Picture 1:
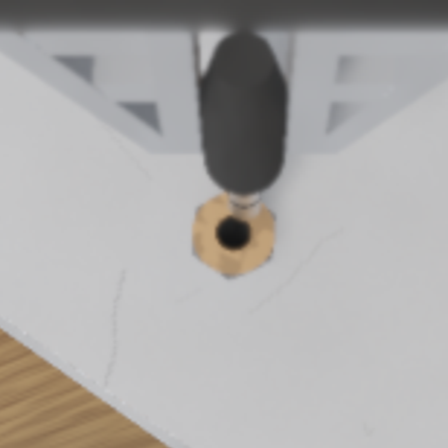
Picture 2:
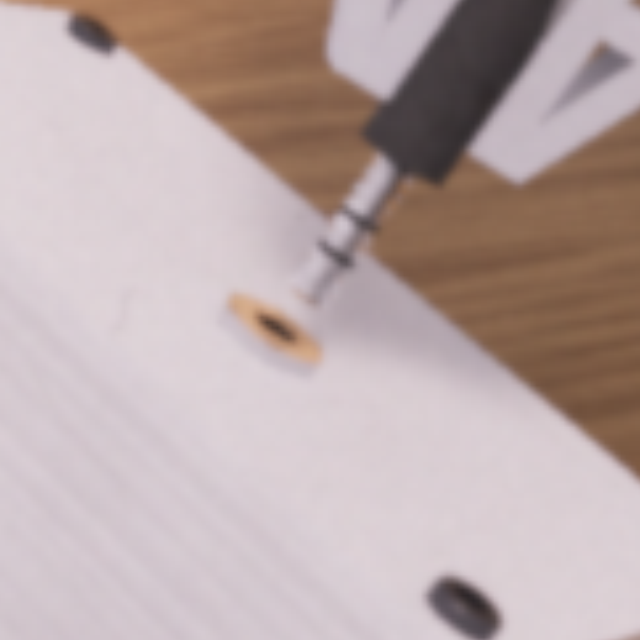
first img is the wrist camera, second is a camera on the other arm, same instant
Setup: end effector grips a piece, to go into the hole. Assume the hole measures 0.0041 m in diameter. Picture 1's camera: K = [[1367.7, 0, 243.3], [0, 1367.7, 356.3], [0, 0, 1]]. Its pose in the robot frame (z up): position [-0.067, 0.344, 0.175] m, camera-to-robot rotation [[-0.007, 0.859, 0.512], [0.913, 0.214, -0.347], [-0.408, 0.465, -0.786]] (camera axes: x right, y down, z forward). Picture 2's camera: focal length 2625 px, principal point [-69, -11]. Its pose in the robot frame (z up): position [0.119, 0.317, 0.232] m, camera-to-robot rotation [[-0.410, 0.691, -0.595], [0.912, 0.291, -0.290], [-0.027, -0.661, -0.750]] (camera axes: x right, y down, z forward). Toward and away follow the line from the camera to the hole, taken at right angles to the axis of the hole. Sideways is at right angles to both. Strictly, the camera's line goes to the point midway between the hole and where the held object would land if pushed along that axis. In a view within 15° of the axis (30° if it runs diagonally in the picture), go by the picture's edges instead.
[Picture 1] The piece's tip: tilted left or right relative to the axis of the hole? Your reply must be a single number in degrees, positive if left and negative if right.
+1
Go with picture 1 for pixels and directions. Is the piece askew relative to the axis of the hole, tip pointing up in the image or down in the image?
down
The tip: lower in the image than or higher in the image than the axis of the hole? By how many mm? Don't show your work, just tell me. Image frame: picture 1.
2 mm higher
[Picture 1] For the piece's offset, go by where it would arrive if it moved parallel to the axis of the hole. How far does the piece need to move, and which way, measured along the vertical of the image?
2 mm toward the bottom
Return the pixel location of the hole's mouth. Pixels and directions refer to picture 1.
[233, 233]
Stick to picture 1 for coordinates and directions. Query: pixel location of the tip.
[244, 206]
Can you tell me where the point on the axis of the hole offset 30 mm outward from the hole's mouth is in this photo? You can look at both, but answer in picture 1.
[221, 162]
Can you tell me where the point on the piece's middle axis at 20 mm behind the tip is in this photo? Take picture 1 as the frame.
[243, 133]
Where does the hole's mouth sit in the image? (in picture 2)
[275, 327]
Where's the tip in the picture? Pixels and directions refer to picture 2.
[306, 298]
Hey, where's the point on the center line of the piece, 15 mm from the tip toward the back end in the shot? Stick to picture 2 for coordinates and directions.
[406, 150]
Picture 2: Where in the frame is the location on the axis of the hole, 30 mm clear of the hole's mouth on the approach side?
[478, 31]
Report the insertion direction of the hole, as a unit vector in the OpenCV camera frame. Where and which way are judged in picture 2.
[-0.50, 0.82, 0.27]
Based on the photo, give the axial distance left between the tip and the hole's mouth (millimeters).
3
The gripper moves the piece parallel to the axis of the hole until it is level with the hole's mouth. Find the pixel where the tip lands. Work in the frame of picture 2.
[288, 325]
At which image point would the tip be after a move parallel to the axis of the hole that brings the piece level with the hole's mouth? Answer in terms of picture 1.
[245, 212]
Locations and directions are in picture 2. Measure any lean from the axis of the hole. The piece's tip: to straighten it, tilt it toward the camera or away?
Away, by 7°.
